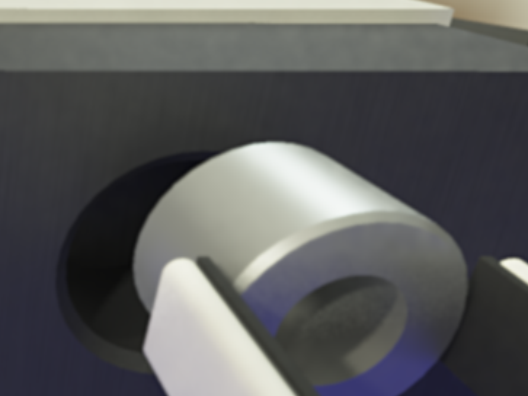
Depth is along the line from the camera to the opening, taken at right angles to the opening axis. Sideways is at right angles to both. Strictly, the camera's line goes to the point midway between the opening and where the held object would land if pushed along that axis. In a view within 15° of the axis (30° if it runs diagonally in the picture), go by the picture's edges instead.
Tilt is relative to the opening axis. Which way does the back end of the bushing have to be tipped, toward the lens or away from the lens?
Toward the lens
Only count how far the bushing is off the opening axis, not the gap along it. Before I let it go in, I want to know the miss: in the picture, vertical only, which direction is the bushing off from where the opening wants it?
Up
